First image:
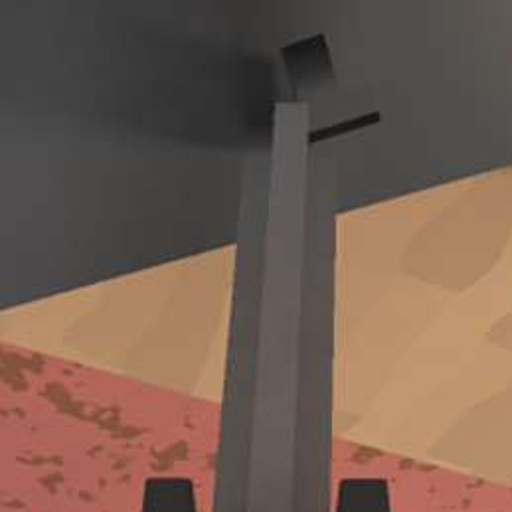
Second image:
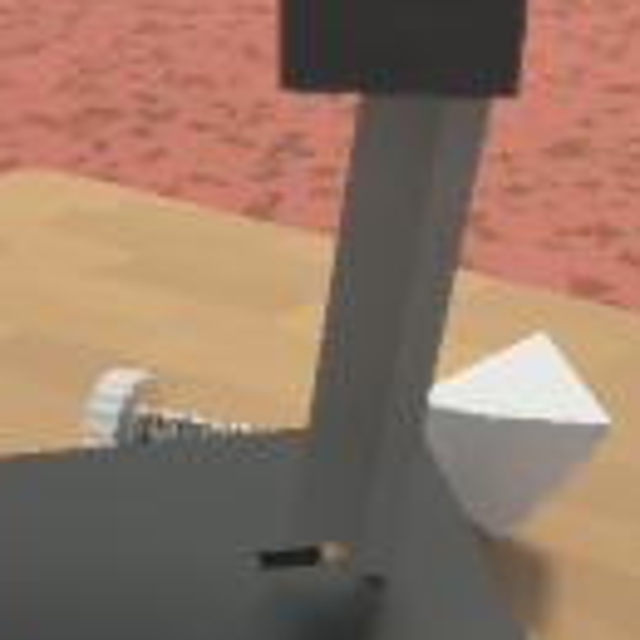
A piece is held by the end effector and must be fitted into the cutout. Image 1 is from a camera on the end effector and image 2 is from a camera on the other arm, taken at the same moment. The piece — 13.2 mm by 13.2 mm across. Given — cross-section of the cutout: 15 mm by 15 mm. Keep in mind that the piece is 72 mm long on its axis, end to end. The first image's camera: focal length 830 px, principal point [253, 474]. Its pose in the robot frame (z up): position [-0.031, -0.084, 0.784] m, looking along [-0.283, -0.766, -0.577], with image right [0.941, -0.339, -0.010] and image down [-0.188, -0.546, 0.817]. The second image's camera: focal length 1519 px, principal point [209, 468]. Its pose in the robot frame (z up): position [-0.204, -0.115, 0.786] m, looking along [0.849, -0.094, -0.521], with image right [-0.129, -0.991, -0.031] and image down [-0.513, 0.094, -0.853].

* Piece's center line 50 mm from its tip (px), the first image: [273, 459]
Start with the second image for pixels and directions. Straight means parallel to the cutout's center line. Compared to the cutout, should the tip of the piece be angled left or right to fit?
Right.
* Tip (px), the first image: [291, 143]
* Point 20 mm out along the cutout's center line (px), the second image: [319, 425]
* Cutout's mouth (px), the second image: [318, 560]
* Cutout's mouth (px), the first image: [316, 91]
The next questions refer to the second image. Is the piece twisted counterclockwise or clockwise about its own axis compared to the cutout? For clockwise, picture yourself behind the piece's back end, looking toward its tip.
Clockwise
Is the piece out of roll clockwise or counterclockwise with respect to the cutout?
Clockwise
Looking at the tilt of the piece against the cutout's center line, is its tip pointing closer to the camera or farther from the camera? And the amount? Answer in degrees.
Farther, 4 deg
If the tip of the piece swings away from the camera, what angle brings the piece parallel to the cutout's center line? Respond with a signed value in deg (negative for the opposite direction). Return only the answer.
-4
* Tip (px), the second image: [345, 535]
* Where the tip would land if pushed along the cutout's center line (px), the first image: [290, 116]
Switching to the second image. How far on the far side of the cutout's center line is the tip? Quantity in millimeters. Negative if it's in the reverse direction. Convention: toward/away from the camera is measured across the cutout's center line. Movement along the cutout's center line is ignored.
-4.0
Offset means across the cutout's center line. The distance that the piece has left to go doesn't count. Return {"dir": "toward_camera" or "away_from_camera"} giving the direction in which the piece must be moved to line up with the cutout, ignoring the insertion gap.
{"dir": "away_from_camera"}
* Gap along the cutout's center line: 6.6 mm
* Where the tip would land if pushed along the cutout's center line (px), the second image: [344, 578]
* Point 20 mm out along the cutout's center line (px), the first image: [322, 178]
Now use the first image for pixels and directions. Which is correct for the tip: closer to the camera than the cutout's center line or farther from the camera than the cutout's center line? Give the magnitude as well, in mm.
Farther, 3.5 mm
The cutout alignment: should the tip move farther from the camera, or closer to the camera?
Closer
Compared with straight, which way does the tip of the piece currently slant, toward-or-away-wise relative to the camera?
Toward the camera
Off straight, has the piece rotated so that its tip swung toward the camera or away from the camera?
Toward the camera
